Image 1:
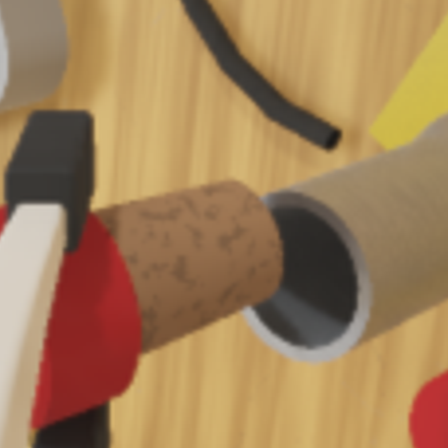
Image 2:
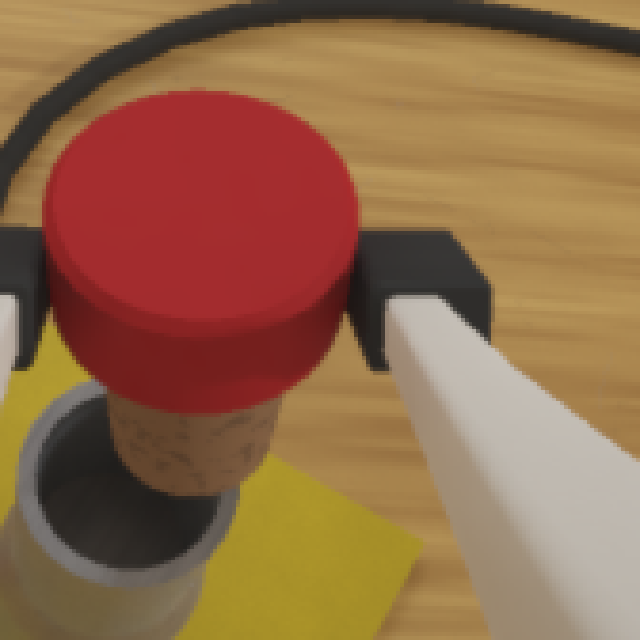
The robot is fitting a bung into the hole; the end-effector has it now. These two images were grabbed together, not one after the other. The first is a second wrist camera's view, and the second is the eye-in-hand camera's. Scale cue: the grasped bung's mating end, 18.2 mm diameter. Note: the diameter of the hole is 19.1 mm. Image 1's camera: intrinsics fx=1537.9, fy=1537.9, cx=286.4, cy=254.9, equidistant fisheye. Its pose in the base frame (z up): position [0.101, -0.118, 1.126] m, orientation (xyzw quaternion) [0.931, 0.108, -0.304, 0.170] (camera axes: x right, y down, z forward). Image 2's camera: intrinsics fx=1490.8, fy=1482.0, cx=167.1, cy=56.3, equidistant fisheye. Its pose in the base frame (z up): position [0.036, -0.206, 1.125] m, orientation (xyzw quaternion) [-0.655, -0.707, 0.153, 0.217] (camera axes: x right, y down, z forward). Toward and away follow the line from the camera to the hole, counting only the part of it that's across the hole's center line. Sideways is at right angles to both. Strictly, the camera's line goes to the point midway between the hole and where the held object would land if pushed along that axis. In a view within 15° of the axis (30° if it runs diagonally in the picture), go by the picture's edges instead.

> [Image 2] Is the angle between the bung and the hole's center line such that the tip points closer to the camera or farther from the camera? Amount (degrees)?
closer, 11°
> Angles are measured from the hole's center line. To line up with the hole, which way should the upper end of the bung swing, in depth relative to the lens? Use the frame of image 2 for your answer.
Toward the lens
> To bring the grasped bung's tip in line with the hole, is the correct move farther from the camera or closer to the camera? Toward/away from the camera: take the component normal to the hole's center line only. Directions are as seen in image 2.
closer
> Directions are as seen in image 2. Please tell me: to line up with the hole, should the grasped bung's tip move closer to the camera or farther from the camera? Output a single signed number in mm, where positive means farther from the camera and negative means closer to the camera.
-5.8
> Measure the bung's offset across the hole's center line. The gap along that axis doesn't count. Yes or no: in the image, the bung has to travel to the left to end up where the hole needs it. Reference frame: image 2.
Yes
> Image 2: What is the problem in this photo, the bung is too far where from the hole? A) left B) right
B
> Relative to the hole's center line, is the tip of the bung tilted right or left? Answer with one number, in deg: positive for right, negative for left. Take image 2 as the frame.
+10
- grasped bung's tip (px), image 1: (242, 240)
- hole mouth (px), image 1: (297, 278)
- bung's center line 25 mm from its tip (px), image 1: (73, 297)
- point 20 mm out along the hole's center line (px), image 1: (196, 322)
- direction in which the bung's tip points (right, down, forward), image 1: [0.78, -0.27, 0.57]
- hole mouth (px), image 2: (129, 479)
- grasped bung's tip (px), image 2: (192, 426)
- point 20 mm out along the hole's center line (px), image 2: (147, 427)
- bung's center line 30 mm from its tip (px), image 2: (199, 248)
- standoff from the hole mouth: 6.6 mm
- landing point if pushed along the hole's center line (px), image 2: (185, 443)
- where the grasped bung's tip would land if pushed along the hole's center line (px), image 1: (275, 228)
